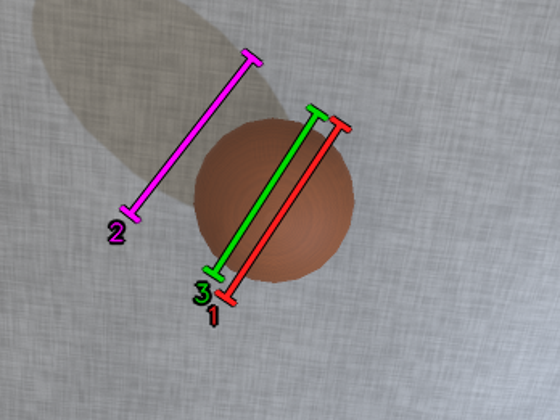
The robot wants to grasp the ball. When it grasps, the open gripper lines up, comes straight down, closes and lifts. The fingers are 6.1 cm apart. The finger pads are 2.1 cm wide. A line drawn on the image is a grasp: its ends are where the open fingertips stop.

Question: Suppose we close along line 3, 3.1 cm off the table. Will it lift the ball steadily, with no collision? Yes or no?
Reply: Yes
